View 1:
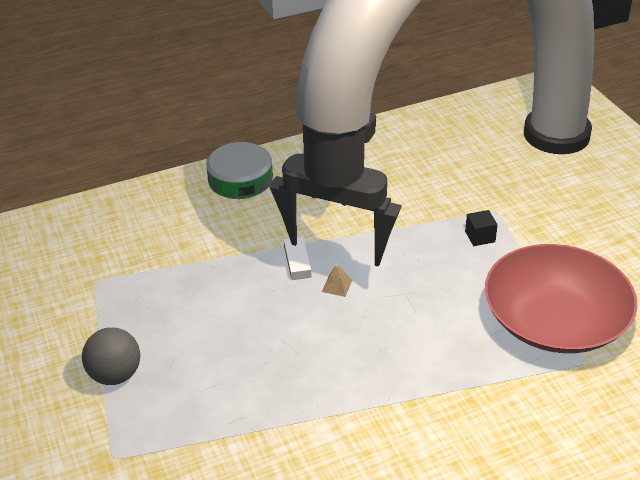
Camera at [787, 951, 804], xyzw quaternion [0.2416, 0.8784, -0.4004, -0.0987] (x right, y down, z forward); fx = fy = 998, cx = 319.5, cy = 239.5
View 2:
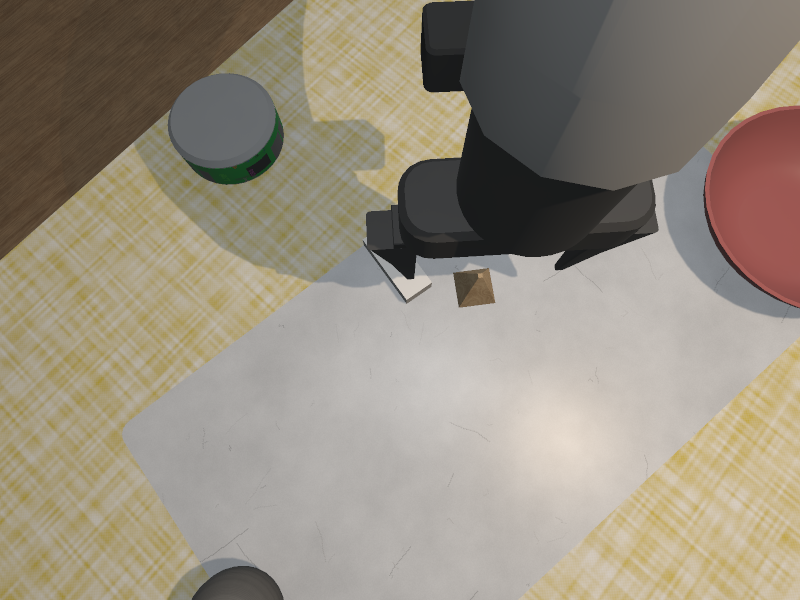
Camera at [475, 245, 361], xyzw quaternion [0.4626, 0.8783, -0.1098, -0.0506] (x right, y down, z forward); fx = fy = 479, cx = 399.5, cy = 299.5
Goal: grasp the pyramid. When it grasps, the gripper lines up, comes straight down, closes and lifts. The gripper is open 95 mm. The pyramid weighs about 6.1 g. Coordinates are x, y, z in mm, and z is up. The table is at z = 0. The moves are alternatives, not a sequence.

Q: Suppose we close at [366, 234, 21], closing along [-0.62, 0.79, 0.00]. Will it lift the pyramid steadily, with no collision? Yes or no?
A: Yes

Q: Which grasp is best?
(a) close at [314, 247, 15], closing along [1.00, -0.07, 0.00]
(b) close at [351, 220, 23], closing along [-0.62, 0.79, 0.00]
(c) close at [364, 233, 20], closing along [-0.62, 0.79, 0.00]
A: (c)

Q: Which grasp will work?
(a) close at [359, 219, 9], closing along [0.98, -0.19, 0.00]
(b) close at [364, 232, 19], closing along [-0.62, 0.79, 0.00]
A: (b)
